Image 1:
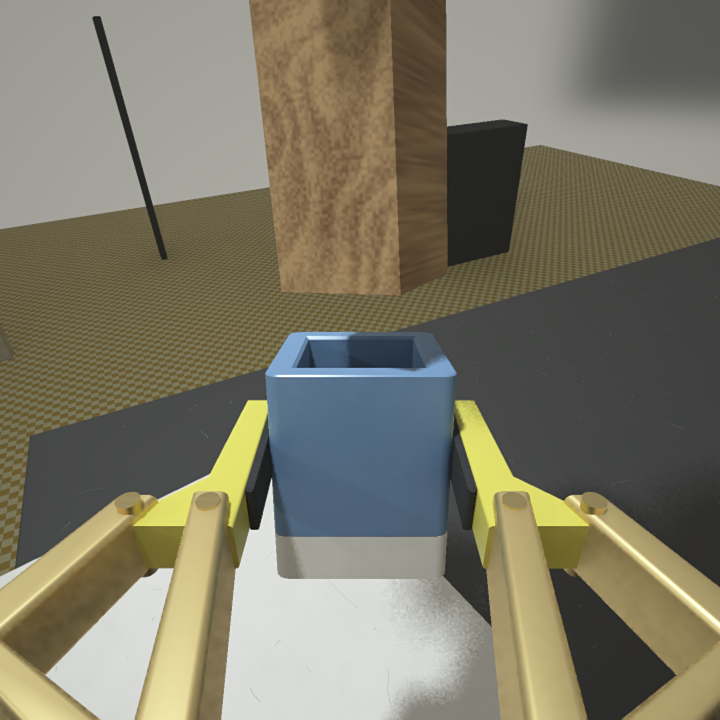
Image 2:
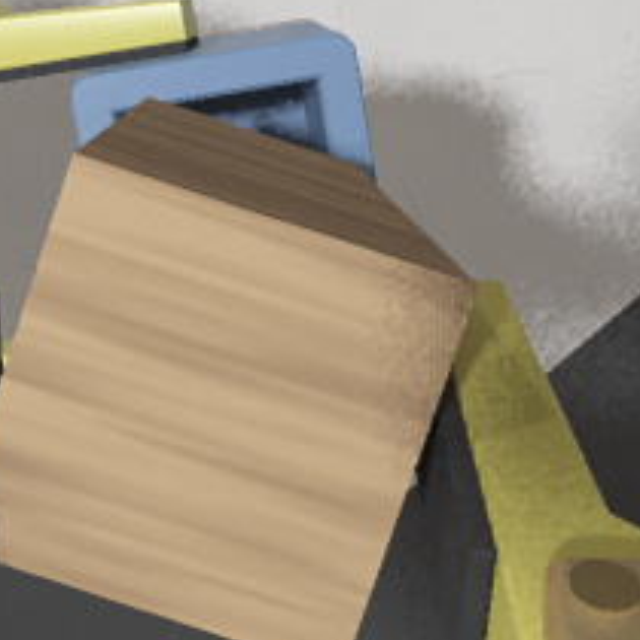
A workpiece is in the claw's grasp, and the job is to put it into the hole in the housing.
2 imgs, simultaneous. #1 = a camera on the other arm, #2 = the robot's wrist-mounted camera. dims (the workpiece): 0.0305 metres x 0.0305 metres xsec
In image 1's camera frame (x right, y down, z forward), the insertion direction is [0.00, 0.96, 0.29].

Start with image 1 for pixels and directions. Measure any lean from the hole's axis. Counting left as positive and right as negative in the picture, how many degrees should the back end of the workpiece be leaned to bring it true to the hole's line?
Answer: -3°
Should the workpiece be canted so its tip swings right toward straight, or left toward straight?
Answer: Left
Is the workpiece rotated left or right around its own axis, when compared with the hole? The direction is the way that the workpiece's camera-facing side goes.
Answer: left
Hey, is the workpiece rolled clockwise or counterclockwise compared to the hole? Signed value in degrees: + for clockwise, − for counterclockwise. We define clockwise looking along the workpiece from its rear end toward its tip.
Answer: 28
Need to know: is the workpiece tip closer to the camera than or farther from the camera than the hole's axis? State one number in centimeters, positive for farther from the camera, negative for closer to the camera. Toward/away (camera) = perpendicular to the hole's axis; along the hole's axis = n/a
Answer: -0.33
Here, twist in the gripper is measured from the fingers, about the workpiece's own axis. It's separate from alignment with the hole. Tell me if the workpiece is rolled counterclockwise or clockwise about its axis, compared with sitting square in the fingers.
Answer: clockwise
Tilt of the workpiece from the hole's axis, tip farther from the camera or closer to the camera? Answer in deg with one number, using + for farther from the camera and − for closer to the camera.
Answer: 1
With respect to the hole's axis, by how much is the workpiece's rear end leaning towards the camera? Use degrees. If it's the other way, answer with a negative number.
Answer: 1
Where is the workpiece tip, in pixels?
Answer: [368, 282]
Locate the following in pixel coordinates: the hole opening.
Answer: [361, 350]
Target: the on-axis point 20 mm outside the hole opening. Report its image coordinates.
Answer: [361, 273]
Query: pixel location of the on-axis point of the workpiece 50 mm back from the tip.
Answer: [355, 49]
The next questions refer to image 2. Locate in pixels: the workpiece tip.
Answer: [217, 233]
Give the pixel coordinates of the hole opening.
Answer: [233, 196]
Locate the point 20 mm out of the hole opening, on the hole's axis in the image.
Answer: [239, 219]
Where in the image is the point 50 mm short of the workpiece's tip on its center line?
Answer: [215, 295]
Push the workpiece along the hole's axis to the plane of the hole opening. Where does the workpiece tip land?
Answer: [214, 211]
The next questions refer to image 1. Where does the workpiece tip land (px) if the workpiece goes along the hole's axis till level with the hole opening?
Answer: [368, 353]
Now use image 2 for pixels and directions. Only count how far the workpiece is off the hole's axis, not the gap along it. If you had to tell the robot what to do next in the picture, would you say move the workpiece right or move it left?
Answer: I'd say move it right.
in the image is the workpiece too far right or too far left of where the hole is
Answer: too far left
